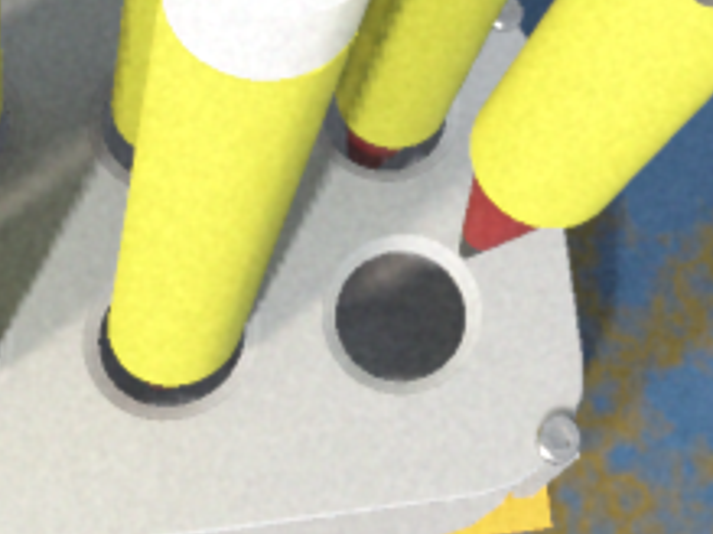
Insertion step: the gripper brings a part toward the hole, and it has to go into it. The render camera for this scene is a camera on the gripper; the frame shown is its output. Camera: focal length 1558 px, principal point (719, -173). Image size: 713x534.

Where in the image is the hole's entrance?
(403, 312)

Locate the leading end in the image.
(464, 252)

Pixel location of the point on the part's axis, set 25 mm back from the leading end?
(526, 177)

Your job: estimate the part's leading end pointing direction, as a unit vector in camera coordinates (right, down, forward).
[-0.38, 0.53, 0.76]

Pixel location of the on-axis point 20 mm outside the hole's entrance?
(433, 264)

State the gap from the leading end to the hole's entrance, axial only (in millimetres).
35.2

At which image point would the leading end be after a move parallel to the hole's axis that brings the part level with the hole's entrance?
(407, 339)

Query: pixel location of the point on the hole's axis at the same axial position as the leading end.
(459, 222)

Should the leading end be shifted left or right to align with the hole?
left

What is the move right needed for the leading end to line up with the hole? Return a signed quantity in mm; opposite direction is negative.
-1.0

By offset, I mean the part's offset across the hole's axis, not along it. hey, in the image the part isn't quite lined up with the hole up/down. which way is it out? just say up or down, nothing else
down

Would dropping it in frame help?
No

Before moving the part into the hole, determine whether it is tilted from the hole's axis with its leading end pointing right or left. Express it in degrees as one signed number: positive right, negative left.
-2
